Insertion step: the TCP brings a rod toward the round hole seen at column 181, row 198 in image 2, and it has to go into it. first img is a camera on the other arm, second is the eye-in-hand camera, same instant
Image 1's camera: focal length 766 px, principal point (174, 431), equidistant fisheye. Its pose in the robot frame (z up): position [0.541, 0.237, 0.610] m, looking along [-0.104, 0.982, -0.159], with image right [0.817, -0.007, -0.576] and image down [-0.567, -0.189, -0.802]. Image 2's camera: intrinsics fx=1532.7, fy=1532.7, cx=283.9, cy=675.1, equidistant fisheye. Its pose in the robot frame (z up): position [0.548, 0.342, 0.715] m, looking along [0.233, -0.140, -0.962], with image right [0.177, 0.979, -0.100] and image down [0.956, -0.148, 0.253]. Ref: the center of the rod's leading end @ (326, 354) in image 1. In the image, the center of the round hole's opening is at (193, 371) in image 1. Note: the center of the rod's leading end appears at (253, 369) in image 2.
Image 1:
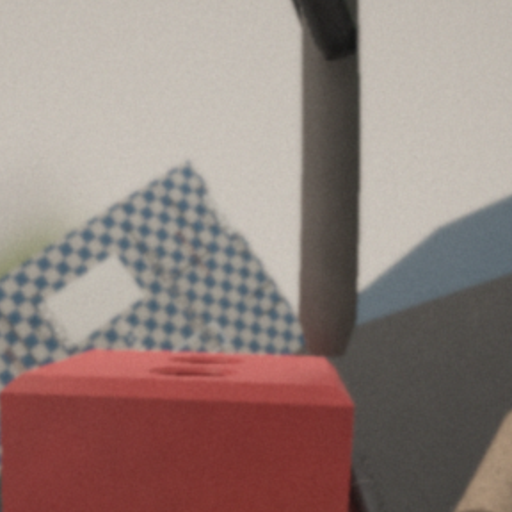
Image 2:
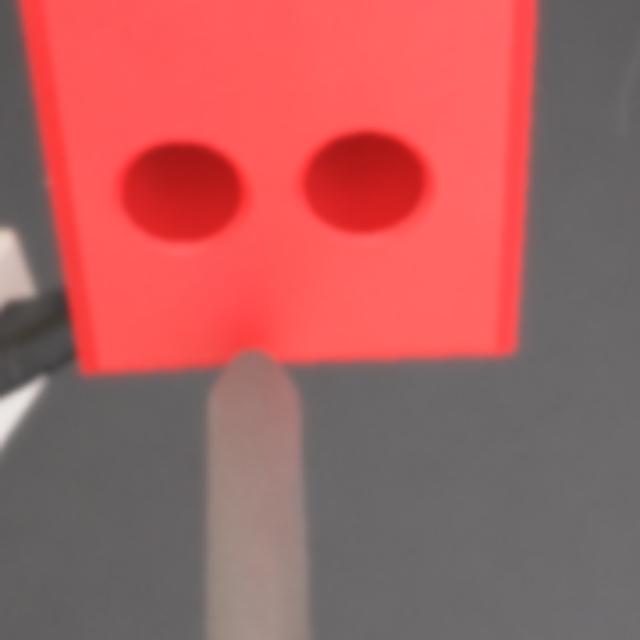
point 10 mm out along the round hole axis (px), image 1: (194, 283)
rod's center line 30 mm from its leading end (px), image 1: (331, 104)
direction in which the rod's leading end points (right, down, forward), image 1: [-0.02, 0.98, 0.19]
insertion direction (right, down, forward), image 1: [-0.02, 0.98, 0.19]
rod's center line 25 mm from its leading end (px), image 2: (257, 598)
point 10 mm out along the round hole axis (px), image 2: (177, 274)
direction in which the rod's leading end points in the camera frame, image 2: [-0.02, -0.77, 0.64]
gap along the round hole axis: 2.1 mm
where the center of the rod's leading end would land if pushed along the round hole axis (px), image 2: (253, 353)
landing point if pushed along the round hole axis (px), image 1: (325, 372)
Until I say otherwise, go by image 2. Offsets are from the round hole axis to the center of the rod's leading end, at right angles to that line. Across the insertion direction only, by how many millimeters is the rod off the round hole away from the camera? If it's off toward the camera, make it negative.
+14.9 mm
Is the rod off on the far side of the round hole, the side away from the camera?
Yes
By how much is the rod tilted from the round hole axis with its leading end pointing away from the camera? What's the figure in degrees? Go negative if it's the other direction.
0
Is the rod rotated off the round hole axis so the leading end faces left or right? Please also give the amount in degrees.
0°
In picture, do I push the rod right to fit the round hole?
No
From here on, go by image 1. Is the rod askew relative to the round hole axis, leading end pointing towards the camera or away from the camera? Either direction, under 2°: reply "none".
none
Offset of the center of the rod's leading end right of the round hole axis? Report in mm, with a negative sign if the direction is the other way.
15.5
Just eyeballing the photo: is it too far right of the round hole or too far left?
It's too far right.
